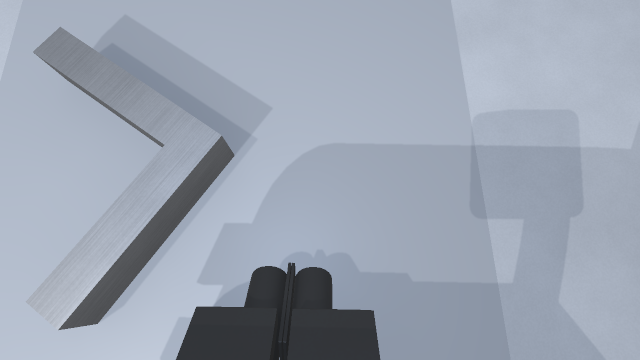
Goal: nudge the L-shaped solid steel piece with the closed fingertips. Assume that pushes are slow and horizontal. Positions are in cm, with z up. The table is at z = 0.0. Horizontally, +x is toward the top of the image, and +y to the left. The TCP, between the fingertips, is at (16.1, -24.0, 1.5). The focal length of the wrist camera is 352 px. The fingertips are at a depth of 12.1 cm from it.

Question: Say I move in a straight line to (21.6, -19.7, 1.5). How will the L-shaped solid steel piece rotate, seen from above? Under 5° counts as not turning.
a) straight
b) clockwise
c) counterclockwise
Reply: c

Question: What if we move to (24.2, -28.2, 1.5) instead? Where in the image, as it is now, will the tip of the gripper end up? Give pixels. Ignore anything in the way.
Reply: (398, 72)

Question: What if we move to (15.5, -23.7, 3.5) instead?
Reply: (277, 294)
